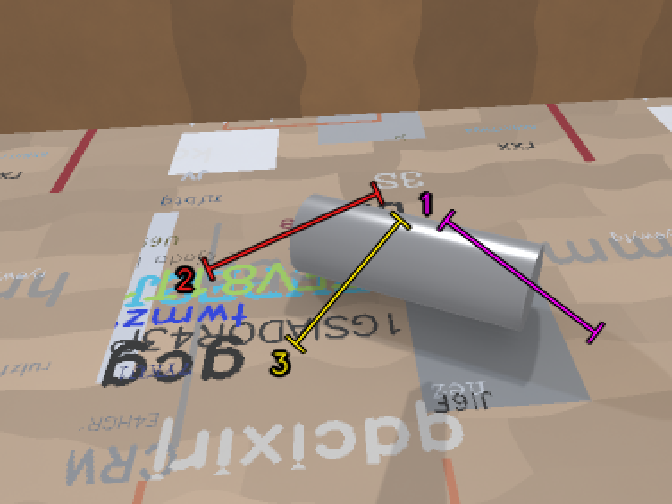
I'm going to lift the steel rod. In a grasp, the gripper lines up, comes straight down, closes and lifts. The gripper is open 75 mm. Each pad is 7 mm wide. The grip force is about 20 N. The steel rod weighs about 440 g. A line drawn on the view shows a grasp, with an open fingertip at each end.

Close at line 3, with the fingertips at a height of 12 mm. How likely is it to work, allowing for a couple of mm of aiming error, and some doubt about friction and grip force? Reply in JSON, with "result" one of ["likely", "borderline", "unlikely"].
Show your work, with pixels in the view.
Open fingertips: (295, 344) and (400, 220)
Way in: clear.
The fingers overlap it by 18 mm from their tips.
Width at the pads: 30 mm
Once gripped, the pads press on it about 10° from head-on.
Weight: about 440 g
Center of mass: (413, 258), 17 mm horizontally from the middle of where it's gripped
The pads can hold that.
Answer: {"result": "likely"}
